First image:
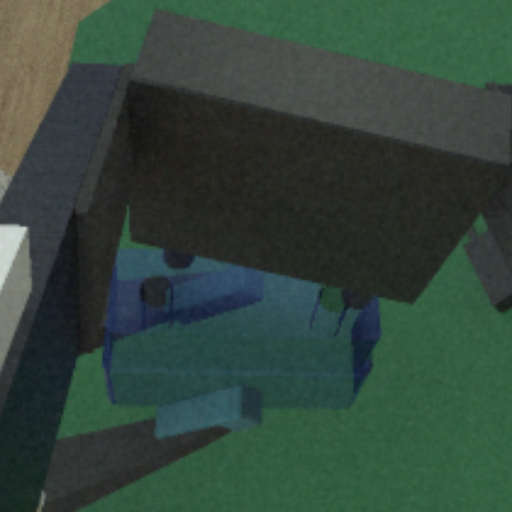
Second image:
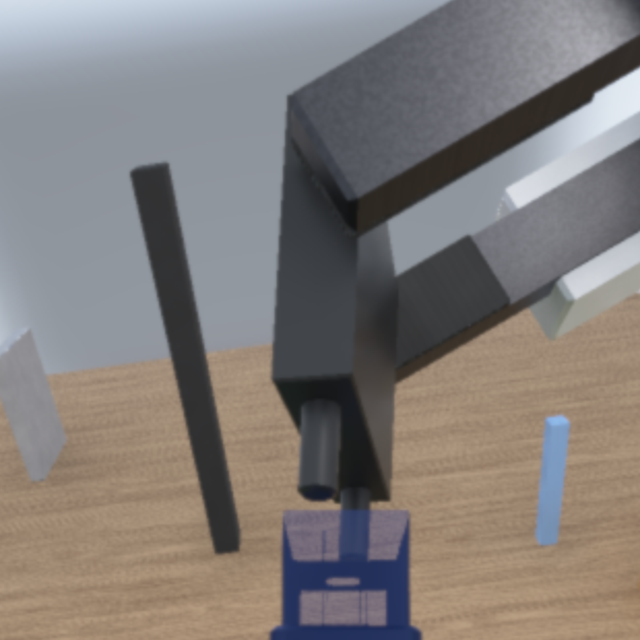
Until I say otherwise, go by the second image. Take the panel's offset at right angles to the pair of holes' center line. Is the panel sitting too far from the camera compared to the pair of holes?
Yes

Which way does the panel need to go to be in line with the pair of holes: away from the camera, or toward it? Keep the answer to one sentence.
It needs to go toward the camera.

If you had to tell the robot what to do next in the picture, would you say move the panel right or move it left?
I'd say move it right.

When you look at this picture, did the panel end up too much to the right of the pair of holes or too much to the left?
left

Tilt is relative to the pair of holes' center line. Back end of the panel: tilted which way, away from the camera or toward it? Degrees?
Away from the camera, 2°

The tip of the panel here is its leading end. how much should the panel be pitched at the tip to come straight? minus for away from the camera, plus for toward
-2°

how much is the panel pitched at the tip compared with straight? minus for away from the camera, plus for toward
+2°

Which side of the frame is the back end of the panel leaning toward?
Right

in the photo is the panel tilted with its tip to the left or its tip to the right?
left
